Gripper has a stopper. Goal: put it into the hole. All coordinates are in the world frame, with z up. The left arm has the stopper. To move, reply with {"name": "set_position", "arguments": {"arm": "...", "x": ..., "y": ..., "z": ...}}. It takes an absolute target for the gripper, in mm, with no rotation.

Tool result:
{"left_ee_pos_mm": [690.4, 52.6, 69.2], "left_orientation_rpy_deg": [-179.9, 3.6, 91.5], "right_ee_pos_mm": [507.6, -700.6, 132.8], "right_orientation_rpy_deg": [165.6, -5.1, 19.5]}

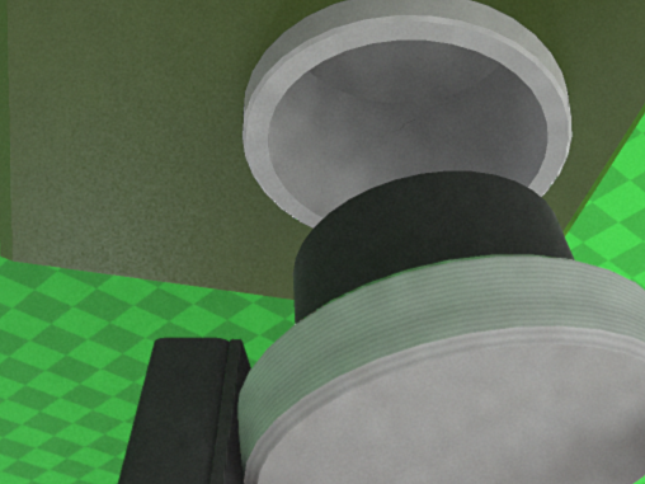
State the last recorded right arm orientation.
[165.6, -5.1, 19.5]
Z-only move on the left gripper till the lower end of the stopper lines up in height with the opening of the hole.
{"name": "set_position", "arguments": {"arm": "left", "x": 690.4, "y": 52.6, "z": 54.0}}
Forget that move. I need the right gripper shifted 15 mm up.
{"name": "set_position", "arguments": {"arm": "right", "x": 507.6, "y": -700.6, "z": 147.8}}
